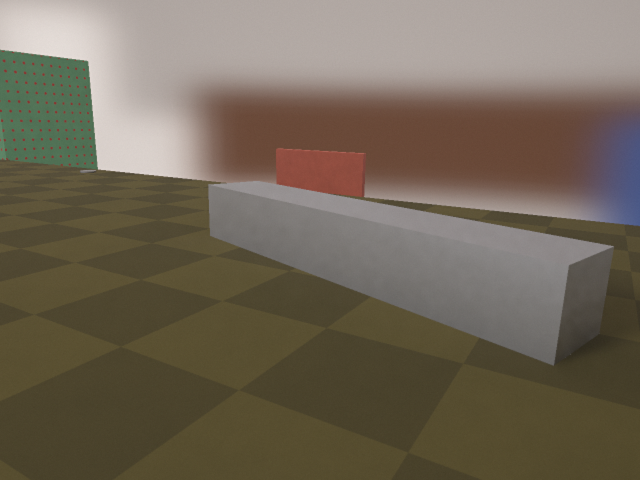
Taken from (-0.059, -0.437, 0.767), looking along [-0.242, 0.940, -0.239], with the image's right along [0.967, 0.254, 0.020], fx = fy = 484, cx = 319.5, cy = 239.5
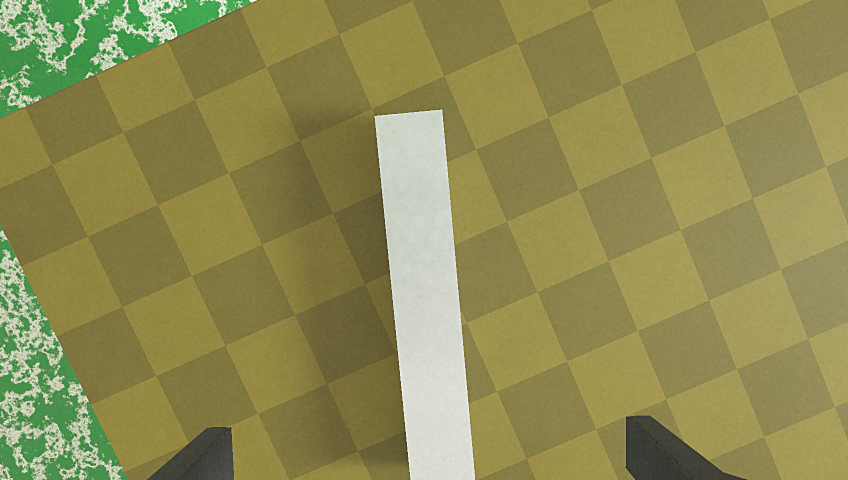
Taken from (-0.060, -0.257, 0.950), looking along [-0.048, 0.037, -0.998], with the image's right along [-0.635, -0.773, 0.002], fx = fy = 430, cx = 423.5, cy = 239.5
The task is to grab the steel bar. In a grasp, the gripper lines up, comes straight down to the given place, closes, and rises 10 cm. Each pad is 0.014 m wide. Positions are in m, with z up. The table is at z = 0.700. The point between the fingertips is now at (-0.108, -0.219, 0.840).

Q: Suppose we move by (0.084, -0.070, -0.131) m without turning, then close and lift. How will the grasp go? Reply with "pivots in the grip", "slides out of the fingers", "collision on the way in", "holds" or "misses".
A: pivots in the grip
